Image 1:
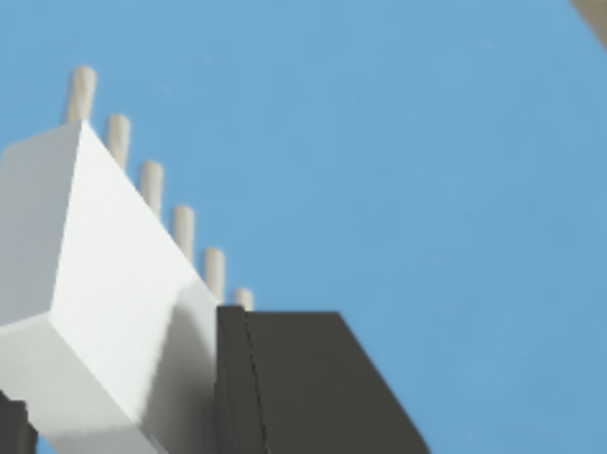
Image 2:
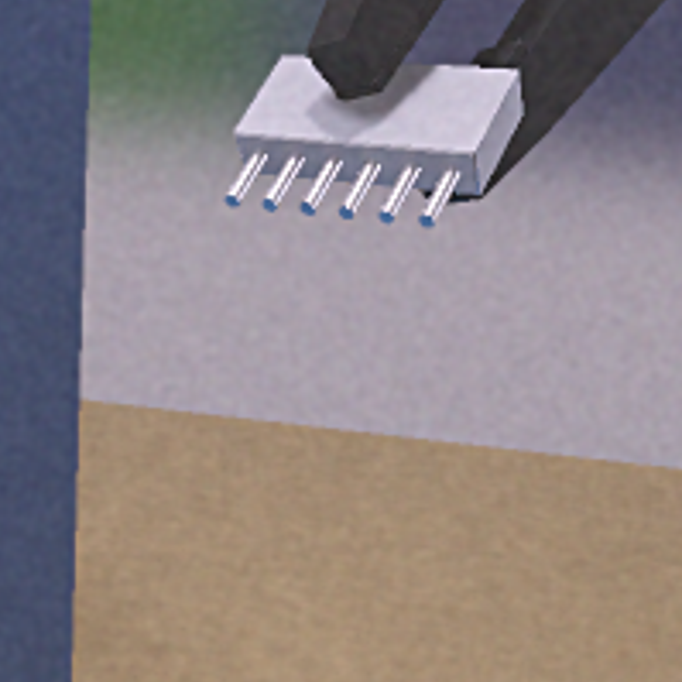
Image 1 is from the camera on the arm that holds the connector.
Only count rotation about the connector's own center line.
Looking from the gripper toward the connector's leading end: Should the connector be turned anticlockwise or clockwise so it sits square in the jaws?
Clockwise

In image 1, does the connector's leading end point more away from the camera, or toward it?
Away

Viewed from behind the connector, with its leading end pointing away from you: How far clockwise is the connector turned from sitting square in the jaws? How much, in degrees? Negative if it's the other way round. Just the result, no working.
-29
